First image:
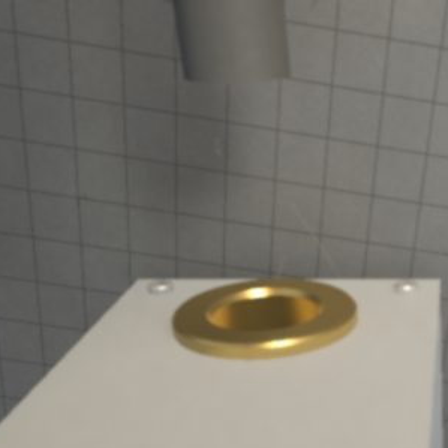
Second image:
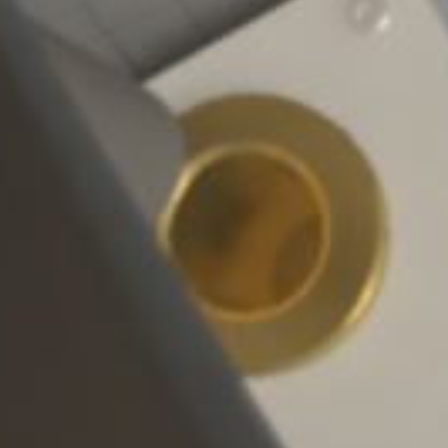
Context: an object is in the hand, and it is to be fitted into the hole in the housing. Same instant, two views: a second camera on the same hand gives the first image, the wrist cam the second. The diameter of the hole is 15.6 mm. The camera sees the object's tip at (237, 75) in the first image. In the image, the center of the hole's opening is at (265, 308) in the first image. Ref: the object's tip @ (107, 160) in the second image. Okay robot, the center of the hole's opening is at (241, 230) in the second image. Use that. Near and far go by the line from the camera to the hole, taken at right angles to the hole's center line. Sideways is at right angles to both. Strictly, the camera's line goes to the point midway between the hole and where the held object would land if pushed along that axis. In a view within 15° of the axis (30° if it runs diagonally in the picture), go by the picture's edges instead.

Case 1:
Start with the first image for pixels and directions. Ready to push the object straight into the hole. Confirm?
Yes. It's lined up and straight, so slide it straight in.
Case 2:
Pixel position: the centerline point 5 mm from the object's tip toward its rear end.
(232, 34)
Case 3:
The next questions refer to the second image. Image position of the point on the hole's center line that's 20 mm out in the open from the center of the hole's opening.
(163, 189)
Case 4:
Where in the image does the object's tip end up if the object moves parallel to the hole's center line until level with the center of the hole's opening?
(242, 230)
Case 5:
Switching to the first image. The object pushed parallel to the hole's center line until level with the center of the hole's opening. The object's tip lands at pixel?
(265, 308)
